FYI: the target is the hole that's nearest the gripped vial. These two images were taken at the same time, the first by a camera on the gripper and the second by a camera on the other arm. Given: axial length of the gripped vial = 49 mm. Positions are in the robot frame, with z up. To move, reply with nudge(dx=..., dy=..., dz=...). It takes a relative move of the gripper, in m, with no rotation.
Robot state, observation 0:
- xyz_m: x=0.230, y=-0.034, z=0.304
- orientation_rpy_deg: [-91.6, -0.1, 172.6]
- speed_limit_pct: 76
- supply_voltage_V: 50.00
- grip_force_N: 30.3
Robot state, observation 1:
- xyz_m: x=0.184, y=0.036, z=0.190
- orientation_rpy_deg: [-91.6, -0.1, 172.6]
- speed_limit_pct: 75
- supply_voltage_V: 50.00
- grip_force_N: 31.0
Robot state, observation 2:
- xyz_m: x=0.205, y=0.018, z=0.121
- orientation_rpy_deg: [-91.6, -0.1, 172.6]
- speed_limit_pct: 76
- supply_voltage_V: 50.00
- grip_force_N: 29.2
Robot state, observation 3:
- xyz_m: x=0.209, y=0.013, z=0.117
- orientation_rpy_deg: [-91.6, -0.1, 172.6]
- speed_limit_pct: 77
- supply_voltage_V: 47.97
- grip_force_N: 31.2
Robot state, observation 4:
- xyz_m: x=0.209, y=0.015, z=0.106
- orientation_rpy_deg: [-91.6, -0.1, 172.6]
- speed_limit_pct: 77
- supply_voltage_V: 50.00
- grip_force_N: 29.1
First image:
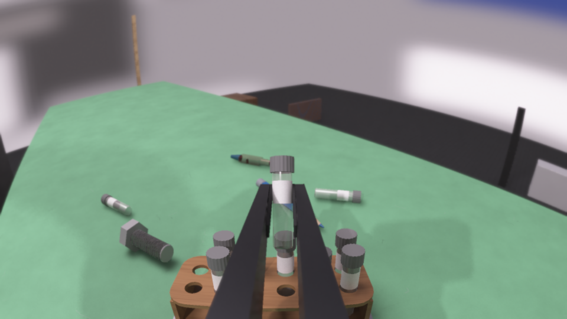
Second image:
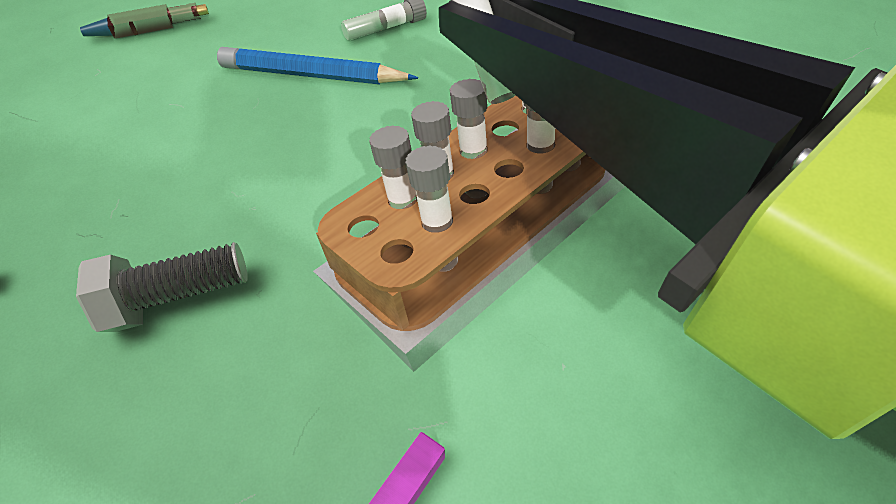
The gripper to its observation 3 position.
nudge(dx=0.000, dy=-0.002, dz=0.011)

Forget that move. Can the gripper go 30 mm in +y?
nudge(dx=0.000, dy=0.030, dz=0.000)
